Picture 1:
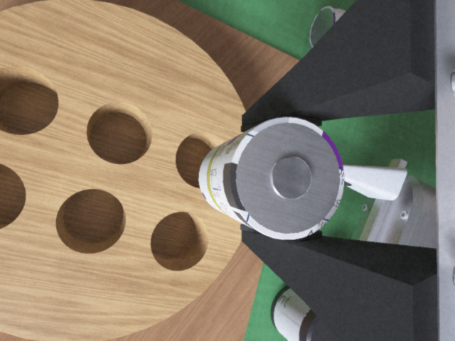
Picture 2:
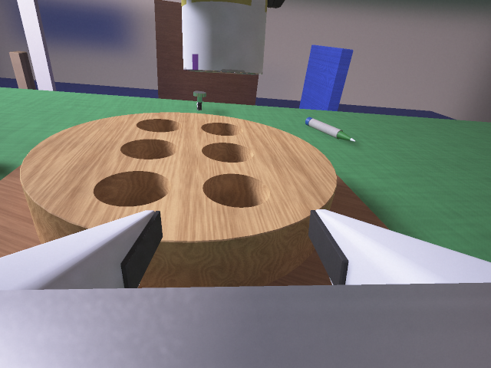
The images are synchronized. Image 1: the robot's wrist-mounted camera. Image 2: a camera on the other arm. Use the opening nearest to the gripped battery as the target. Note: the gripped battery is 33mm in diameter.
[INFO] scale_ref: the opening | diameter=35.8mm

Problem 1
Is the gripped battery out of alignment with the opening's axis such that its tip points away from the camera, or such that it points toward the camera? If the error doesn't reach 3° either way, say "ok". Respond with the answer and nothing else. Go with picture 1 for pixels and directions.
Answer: away
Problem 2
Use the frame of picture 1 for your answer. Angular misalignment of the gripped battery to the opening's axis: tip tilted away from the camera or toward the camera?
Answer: away
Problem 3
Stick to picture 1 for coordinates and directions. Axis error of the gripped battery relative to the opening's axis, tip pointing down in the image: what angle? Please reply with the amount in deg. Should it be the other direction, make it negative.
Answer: 1
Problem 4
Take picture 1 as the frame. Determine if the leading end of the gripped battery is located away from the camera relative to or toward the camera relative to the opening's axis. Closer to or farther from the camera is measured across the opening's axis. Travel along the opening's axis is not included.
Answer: toward
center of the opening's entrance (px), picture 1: [203, 160]
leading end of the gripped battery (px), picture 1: [234, 177]
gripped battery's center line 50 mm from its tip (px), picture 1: [275, 177]
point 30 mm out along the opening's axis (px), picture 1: [219, 157]
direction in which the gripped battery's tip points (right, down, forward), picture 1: [-0.22, 0.02, 0.98]
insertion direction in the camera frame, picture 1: [-0.35, 0.02, 0.94]
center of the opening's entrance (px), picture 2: [236, 188]
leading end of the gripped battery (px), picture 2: [223, 72]
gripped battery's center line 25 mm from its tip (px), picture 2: [224, 3]
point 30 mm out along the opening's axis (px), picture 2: [242, 134]
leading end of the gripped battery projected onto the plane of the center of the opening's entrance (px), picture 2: [215, 189]
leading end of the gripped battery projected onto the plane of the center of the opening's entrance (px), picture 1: [200, 177]
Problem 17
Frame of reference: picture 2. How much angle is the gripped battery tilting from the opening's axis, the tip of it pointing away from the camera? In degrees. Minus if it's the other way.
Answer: -7
